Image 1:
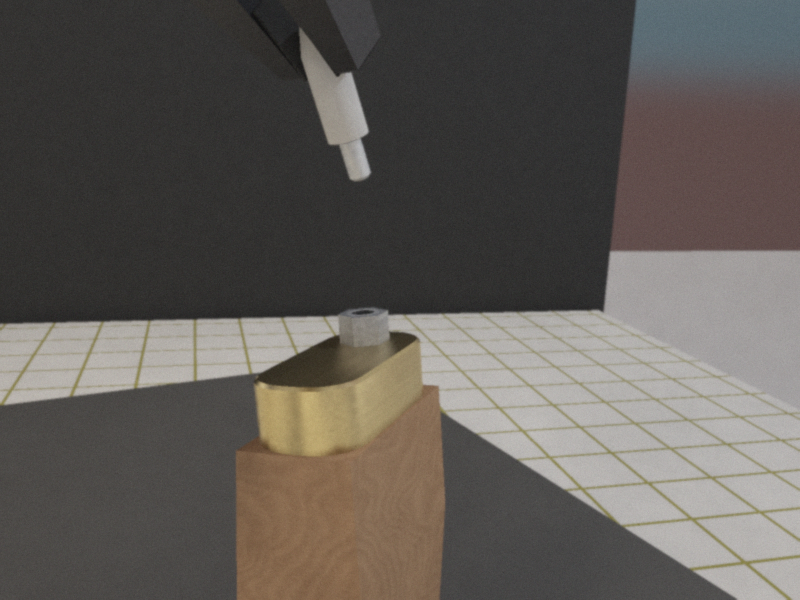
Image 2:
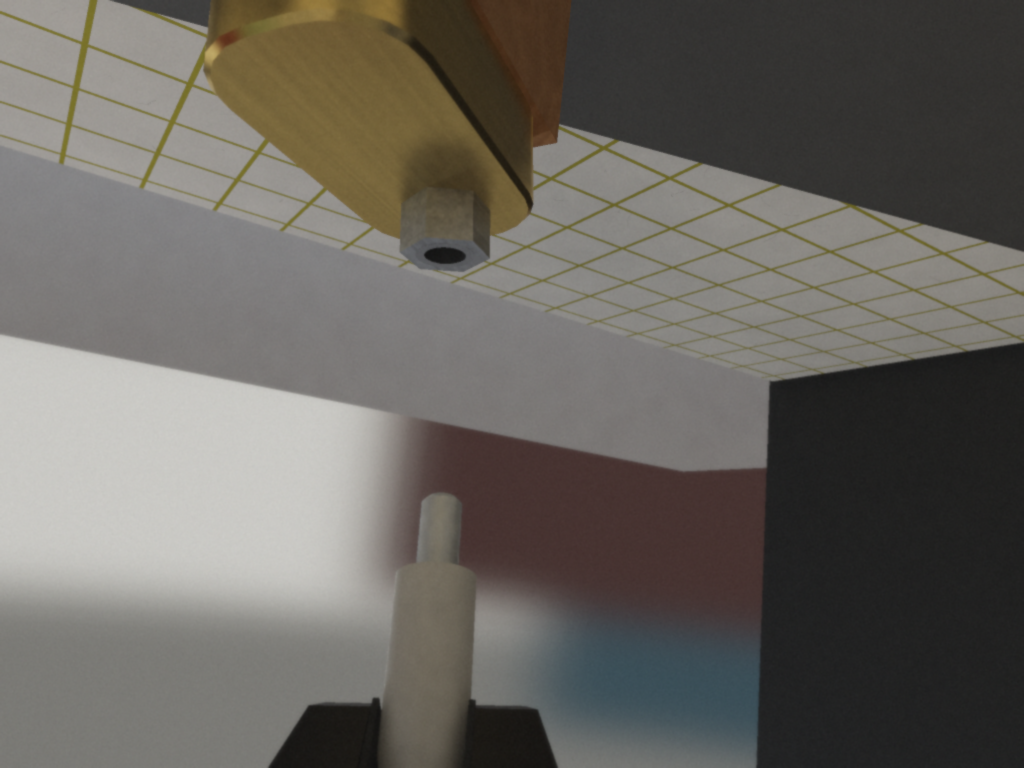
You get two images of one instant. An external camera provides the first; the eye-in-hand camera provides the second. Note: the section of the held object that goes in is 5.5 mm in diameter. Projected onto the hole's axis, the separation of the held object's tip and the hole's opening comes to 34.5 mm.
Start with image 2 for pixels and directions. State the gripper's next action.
Tilt the held object's back end 3° right and 19° to the far side, pivoting on its tip. Shift the held object 3 mm to the near side. Then slide it straight in.
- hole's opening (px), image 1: [362, 312]
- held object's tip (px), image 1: [361, 178]
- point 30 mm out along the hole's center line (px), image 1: [354, 196]
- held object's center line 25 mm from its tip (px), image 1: [331, 81]
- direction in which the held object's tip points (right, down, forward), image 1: [0.26, 0.86, 0.43]
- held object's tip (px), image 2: [442, 498]
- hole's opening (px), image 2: [445, 255]
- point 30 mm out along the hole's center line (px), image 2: [440, 462]
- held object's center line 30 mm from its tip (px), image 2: [424, 736]
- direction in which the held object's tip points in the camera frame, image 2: [0.02, -0.83, 0.56]
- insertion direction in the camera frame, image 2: [0.00, -0.97, 0.25]
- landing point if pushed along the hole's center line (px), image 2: [447, 263]
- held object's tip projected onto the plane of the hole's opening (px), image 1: [370, 310]
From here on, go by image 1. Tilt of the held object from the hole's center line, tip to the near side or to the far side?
far side
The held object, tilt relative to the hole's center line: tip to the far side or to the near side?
far side
